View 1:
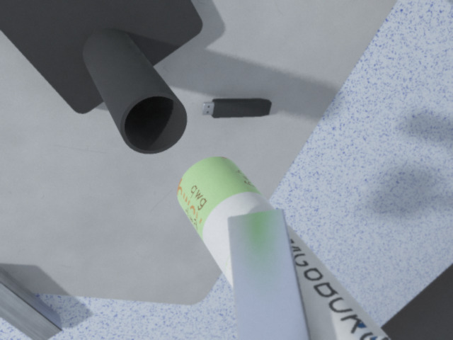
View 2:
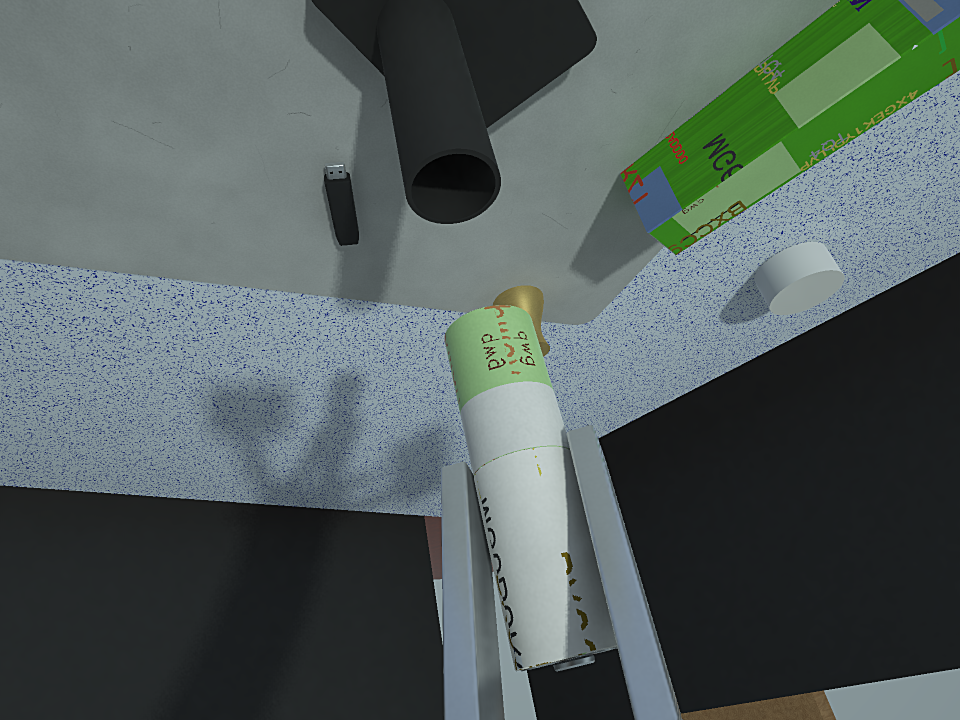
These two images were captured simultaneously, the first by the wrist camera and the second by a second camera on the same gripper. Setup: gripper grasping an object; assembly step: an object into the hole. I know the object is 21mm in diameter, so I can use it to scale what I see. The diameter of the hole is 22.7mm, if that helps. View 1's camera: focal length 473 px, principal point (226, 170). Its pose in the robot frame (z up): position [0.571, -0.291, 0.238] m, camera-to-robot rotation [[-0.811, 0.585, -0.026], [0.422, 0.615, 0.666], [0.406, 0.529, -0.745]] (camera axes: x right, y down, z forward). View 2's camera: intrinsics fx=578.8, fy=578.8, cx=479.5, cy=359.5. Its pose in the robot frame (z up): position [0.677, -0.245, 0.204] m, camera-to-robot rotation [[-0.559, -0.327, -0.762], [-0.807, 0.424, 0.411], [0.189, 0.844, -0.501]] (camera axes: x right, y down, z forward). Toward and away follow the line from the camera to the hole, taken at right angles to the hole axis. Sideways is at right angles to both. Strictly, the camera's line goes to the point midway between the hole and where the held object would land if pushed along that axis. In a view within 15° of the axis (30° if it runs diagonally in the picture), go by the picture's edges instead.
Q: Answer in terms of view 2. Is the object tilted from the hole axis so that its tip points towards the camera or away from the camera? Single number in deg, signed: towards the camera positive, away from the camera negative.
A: 1
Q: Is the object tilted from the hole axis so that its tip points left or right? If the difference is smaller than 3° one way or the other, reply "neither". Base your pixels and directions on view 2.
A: neither
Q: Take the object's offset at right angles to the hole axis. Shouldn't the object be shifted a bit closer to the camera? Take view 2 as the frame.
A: Yes
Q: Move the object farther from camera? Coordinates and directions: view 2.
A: No
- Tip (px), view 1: (209, 185)
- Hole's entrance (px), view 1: (154, 124)
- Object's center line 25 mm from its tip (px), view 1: (246, 235)
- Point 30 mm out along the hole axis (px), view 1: (181, 166)
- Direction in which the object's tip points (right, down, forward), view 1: [-0.43, -0.51, 0.75]
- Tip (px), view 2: (488, 330)
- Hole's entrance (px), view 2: (453, 189)
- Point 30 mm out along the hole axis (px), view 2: (474, 276)
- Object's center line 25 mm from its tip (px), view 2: (513, 427)
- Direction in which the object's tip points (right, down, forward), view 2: [-0.21, -0.85, 0.48]
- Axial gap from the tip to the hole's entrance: 0.0433 m
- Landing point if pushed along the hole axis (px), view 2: (456, 200)
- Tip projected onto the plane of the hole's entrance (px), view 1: (165, 121)
